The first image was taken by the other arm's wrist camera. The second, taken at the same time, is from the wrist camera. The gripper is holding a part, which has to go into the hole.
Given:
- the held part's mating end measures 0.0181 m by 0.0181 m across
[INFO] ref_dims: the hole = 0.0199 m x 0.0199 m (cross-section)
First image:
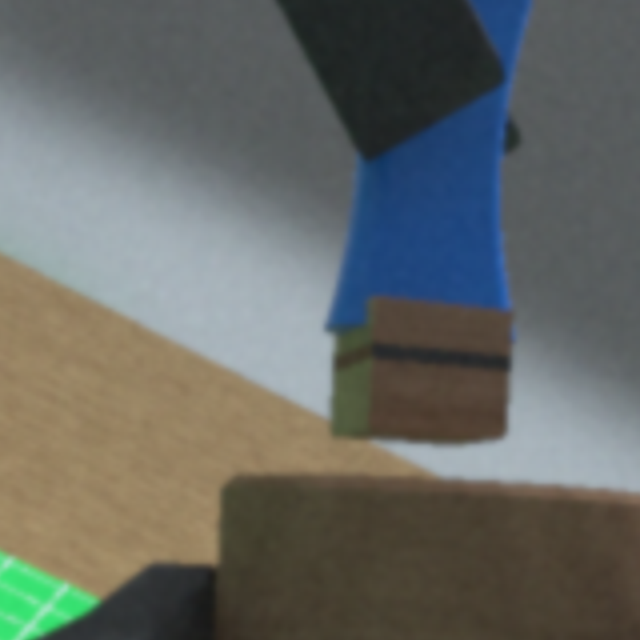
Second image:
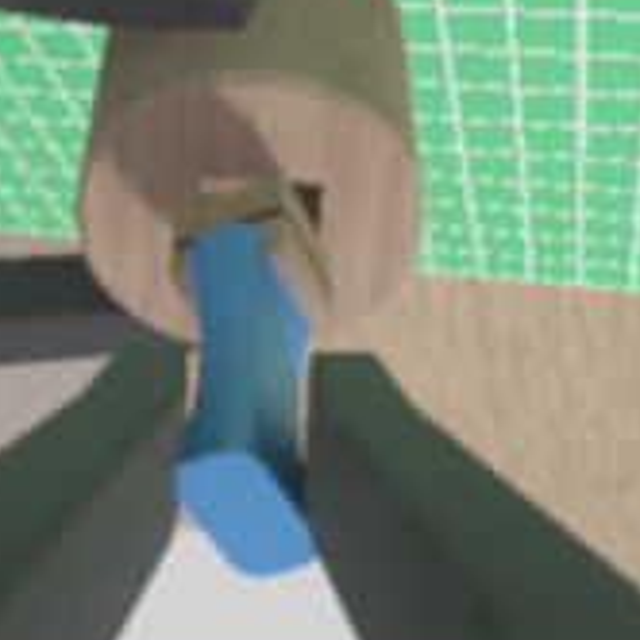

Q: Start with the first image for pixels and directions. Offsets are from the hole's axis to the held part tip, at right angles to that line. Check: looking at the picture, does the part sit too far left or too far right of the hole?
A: Too far left
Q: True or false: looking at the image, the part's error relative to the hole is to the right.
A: False
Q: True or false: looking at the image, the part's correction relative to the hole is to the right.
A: True
